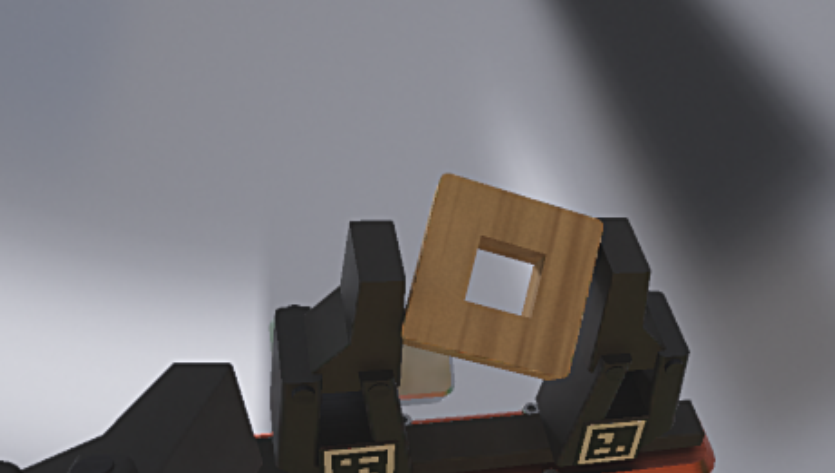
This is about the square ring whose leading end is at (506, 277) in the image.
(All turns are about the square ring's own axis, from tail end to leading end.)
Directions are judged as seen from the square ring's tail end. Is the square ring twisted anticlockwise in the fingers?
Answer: Yes
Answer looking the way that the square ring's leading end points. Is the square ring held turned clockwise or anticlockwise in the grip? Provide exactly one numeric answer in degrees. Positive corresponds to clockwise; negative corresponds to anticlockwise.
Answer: -18
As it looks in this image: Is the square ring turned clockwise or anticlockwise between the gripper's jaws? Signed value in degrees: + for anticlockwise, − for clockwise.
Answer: -18
